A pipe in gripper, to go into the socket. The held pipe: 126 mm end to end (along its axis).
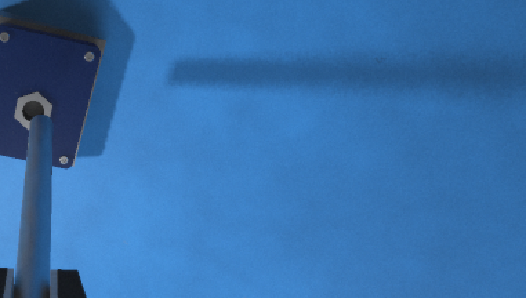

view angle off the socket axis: 14 degrees
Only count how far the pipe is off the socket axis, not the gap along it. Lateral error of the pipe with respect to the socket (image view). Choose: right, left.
Right
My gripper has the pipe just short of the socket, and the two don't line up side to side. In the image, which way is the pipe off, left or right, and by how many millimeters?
Right, 4.8 mm
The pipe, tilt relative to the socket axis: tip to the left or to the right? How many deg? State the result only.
right, 1 degree
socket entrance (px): [33, 111]
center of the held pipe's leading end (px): [41, 124]
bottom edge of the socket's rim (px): [33, 122]
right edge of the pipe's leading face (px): [52, 124]
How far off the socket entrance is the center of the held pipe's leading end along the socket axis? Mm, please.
Can't tell exactly from nearly end-on: about 21 to 48 mm. A look from the side would help.
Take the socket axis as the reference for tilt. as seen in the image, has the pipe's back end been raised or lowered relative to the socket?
it's been lowered.
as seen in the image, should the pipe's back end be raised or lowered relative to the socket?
it should be raised.
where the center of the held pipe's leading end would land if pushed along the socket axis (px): [42, 109]
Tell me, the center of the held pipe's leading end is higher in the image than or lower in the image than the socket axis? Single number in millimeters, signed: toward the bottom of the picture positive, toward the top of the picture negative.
-1.1
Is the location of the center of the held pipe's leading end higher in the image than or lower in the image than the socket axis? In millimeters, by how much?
higher, 1.1 mm
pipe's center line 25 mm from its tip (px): [39, 152]
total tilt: 13 degrees
